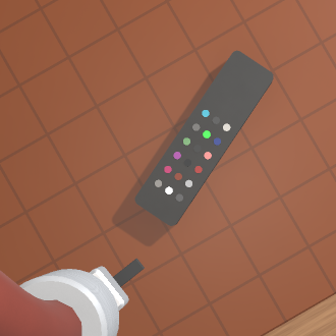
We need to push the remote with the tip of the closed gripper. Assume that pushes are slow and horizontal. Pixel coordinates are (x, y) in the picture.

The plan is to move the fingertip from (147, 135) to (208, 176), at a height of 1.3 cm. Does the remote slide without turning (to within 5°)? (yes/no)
no

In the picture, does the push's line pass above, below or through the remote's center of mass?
Below it

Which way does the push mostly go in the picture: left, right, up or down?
right
